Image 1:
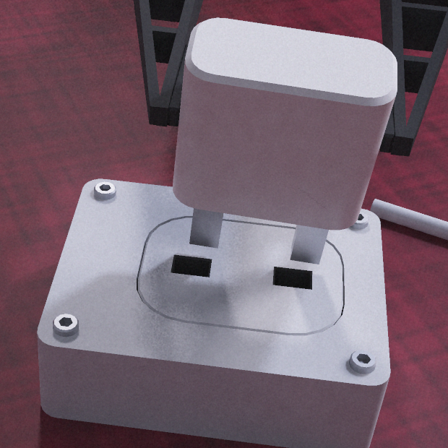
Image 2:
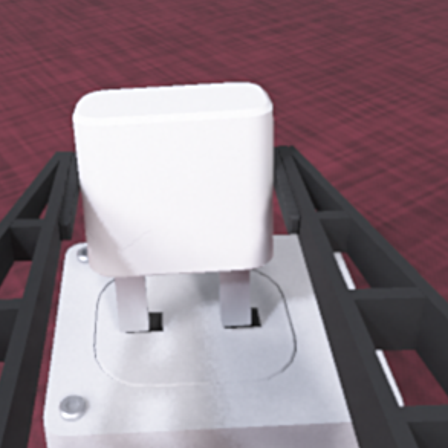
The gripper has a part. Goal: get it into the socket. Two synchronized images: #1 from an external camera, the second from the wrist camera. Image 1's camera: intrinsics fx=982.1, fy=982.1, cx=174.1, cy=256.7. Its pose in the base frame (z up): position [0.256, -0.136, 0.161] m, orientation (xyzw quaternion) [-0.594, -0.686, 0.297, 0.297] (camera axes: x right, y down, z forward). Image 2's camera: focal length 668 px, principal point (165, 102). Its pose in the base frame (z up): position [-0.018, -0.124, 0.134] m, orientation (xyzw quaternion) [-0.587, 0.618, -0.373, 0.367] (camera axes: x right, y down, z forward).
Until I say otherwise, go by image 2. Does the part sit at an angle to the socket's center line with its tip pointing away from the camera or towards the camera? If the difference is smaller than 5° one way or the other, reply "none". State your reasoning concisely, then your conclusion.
If it were straight, the part would be seen about 45° from end-on
It's seen about 53° from end-on
Its tail end leans 53 - 45 = 8° away from the camera, so its tip points towards the camera
Answer: towards
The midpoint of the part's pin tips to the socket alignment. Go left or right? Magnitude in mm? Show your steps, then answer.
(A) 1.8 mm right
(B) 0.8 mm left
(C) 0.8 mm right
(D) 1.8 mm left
Tip at (184, 324), socket at (192, 320)
Gap along the axis ≈ 3.2 mm
Pushed straight in, it lands at (184, 335)
Its miss has a component of 8.1 px left
Scale that way ≈ 4.48 px/mm
Offset = 8.1 / 4.48 = 1.8 mm
Answer: A
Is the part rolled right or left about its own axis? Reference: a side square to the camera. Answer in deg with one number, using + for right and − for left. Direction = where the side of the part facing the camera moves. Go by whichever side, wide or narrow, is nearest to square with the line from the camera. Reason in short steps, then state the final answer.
Across its tip, its midline runs from (120, 328) to (249, 320)
Square to the camera, that would run from (120, 327) to (249, 320)
So it's rolled about 0°
Answer: 0
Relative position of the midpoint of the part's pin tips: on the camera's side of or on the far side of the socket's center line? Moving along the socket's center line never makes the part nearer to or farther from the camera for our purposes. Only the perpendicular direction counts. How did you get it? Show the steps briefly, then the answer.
Image 2: tip at (184, 324), socket at (192, 320)
Image 1: tip at (254, 248), socket at (242, 271)
Let g be the gap along the axis, d the offset away from image 2's camera, and s the offset to the right in image 2
s ≈ -1.8 mm
In image 2 it looks -0.9 mm out along the axis: 0.71 g + 0.71 d + 0.01 s = -0.9
In image 1 it looks 5.3 mm out along the axis: 0.76 g - 0.65 d + 0.03 s = 5.3
Solving: g = 3.2 mm, d = -4.5 mm
Answer: camera's side
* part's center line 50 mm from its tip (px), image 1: (291, 64)
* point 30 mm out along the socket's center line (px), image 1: (257, 157)
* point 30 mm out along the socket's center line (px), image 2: (193, 211)
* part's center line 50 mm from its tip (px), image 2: (172, 108)
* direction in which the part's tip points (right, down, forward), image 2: [0.06, 0.95, 0.32]
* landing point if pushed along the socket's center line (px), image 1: (252, 260)
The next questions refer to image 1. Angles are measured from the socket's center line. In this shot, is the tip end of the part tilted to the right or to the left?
It's tilted to the left.
